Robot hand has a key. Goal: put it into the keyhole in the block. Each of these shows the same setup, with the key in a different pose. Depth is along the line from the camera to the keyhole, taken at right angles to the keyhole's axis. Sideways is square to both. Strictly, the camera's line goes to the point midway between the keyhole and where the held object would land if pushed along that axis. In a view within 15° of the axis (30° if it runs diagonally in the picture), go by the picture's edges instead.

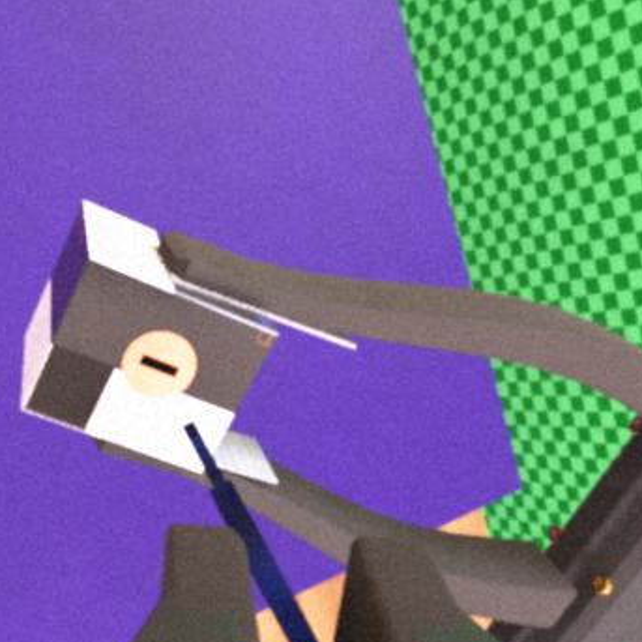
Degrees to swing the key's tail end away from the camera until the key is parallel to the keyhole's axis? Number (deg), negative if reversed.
-8.4

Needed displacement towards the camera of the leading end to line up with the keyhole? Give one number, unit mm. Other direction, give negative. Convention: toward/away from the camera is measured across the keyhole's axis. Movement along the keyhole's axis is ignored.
-2.9

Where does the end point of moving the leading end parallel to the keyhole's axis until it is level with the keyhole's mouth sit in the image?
(168, 347)

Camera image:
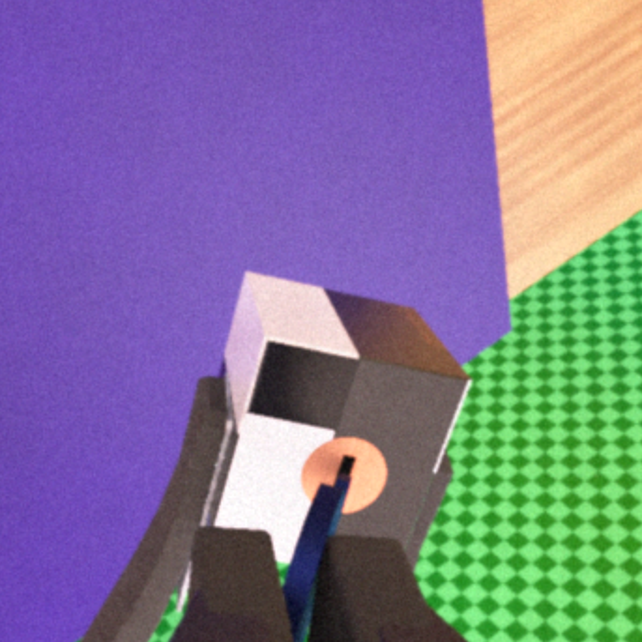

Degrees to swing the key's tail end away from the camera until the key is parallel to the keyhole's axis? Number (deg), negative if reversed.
10.6

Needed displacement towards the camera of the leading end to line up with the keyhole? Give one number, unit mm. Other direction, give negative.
0.0

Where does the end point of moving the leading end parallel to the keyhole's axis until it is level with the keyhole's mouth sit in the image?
(343, 476)
